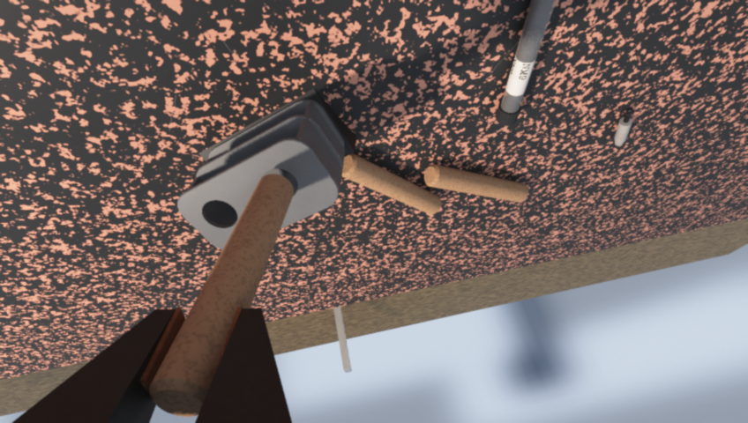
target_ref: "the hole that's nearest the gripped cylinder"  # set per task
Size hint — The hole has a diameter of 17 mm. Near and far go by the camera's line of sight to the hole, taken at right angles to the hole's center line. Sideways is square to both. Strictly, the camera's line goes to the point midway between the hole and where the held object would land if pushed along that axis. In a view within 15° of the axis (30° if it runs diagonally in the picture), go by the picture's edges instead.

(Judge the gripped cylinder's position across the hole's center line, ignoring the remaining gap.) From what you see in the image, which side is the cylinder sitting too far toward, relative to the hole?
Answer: The left
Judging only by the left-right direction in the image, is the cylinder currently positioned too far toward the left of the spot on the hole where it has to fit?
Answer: Yes
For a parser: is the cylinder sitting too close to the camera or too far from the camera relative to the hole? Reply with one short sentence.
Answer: It is too close to the camera.
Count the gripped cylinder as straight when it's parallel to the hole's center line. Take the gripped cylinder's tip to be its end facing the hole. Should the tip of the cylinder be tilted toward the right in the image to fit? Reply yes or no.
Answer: no
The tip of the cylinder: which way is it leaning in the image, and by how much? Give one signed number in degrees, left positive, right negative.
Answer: -3°
